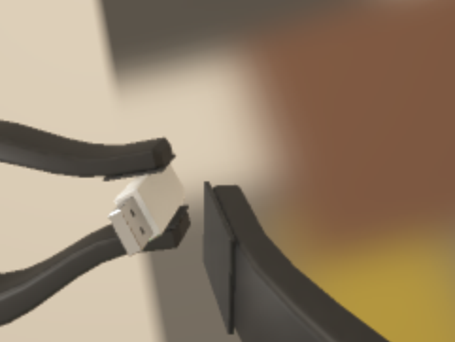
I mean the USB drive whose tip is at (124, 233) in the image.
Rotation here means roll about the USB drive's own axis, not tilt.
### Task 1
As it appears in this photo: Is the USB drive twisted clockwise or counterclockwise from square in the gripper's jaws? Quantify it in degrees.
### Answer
Counterclockwise, 18°
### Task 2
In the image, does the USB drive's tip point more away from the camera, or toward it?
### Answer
Toward
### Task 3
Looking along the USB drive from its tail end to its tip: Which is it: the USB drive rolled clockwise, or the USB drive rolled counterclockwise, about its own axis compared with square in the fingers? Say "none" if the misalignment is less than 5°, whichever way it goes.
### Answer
Clockwise
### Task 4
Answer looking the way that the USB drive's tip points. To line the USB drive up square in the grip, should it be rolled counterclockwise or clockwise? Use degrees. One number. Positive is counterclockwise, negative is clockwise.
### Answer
18
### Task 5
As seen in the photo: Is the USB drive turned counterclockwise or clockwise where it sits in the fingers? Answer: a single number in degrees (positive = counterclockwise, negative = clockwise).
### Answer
18
